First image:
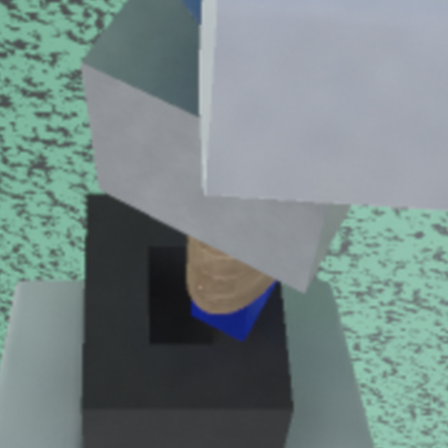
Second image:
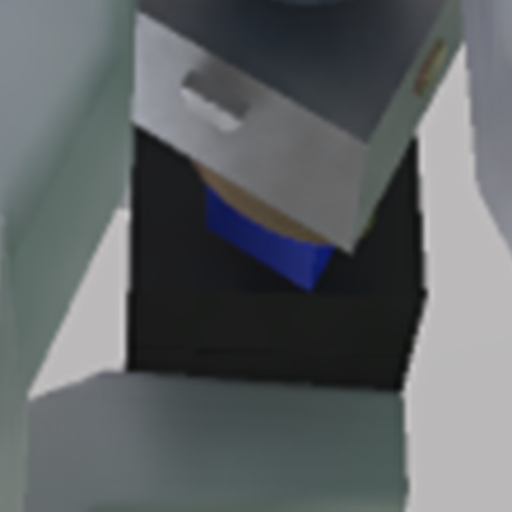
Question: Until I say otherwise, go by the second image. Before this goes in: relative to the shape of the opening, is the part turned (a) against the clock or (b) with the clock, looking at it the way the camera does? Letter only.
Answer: b

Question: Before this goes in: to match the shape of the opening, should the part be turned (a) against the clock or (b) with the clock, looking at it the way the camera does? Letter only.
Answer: a

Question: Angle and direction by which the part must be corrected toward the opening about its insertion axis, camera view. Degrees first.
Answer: 30° counterclockwise

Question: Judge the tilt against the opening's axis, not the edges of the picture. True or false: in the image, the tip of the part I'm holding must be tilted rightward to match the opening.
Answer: False

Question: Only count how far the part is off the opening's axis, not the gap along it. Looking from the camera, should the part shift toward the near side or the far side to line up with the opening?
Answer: Far side

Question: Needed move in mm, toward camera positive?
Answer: -4.6 mm

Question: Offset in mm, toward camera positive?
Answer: 4.6 mm
